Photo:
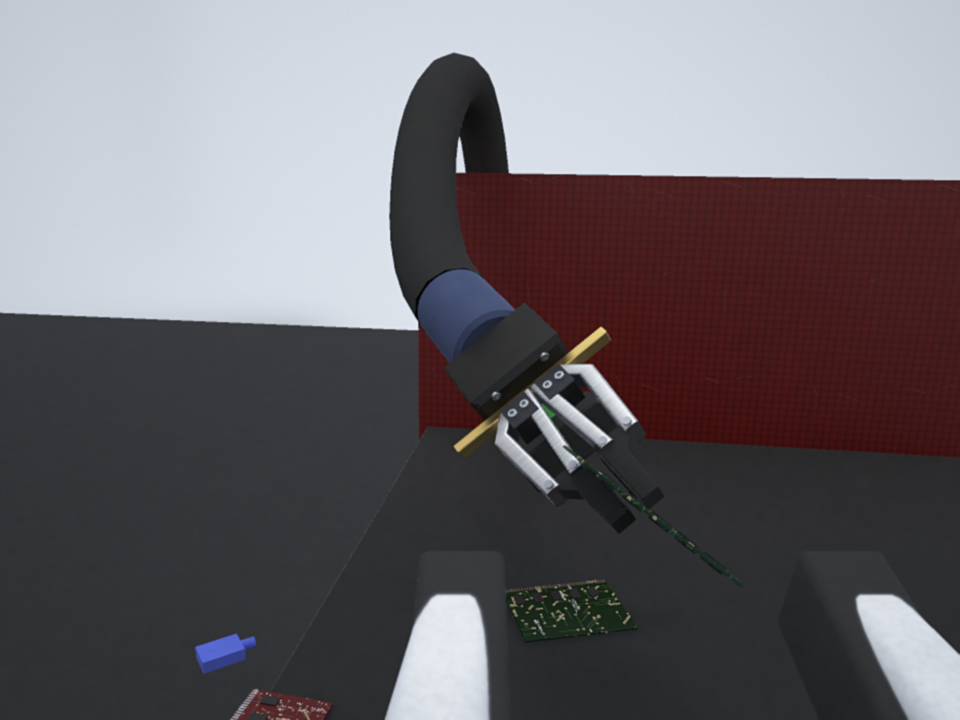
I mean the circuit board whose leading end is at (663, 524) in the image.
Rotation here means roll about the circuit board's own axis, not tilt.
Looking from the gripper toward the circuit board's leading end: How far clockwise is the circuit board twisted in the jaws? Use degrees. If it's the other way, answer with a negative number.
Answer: 13
